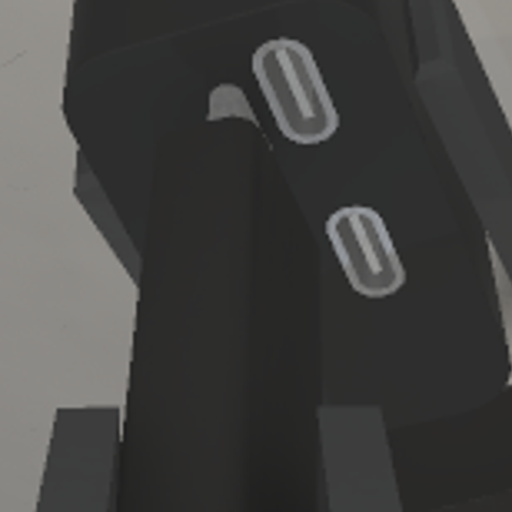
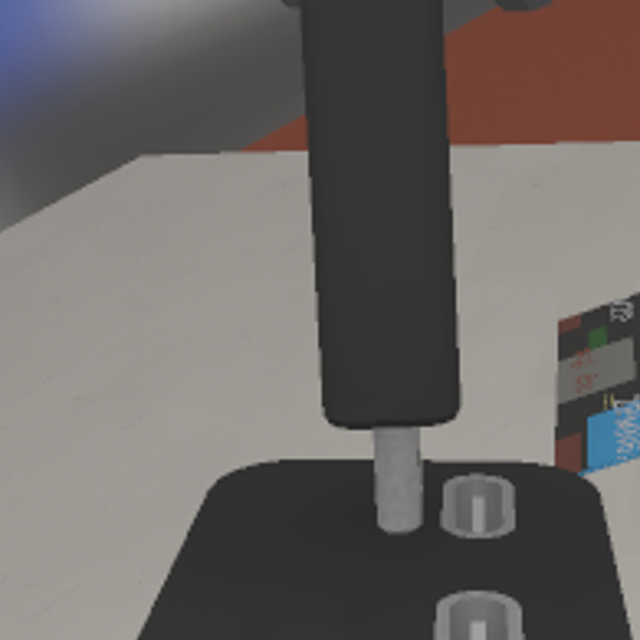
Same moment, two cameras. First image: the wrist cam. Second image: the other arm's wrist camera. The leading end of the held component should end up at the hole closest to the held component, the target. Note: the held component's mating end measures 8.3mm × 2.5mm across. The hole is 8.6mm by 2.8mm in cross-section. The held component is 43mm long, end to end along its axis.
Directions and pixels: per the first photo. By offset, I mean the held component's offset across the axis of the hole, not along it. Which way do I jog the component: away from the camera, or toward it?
toward

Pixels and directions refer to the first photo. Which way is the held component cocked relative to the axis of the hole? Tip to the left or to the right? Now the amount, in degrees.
right, 3°

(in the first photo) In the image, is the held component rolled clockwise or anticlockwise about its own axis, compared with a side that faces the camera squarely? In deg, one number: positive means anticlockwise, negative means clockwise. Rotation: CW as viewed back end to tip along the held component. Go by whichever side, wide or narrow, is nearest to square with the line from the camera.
23

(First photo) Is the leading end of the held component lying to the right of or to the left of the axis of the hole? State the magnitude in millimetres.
left, 3.9 mm

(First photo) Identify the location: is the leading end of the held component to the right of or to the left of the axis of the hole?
left
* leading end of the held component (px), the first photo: (242, 125)
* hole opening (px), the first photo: (295, 92)
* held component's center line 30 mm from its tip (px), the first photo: (225, 497)
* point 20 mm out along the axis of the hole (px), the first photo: (310, 316)
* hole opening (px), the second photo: (478, 505)
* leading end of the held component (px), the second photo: (401, 509)
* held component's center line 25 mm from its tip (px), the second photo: (378, 82)
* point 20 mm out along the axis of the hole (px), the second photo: (478, 170)
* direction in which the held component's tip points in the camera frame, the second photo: [0.05, 0.99, 0.11]
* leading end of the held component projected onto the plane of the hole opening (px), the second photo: (401, 513)
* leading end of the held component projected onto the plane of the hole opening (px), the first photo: (242, 122)

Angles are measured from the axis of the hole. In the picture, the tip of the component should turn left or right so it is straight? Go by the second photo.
left

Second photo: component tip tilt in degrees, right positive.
3
